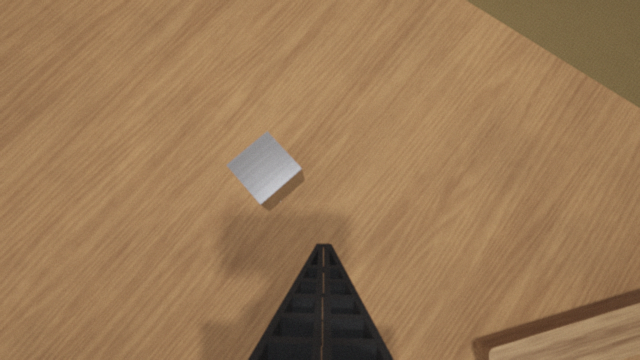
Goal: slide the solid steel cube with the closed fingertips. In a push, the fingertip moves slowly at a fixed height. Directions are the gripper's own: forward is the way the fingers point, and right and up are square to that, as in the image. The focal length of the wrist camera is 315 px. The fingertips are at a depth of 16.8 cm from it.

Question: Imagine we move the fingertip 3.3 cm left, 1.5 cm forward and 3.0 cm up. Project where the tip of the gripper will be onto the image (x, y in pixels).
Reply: (266, 194)

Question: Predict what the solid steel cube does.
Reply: It slides, and turns clockwise by about 20° (seen from above).
